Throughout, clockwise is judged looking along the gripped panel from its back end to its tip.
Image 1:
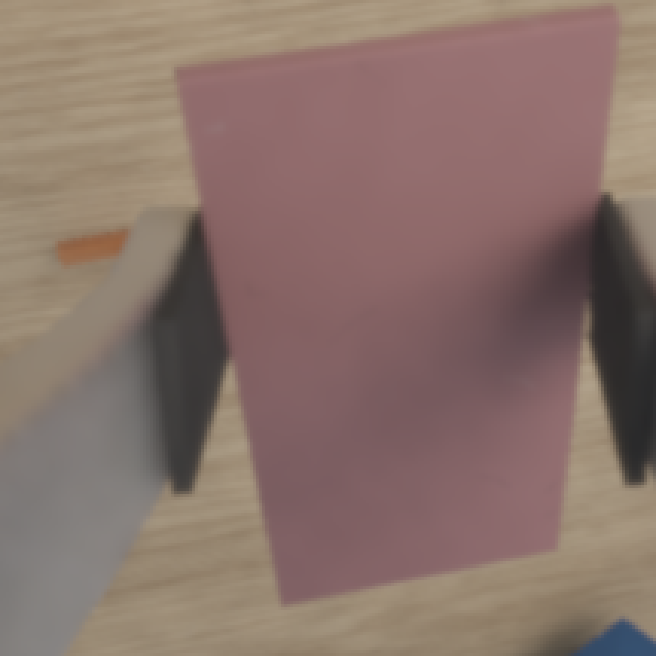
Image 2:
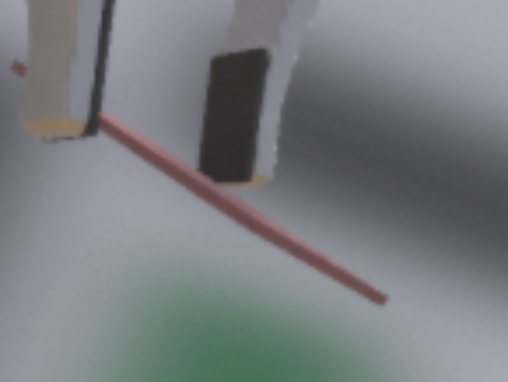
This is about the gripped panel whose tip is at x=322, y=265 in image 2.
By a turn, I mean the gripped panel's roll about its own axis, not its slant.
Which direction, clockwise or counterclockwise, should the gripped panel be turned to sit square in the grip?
clockwise
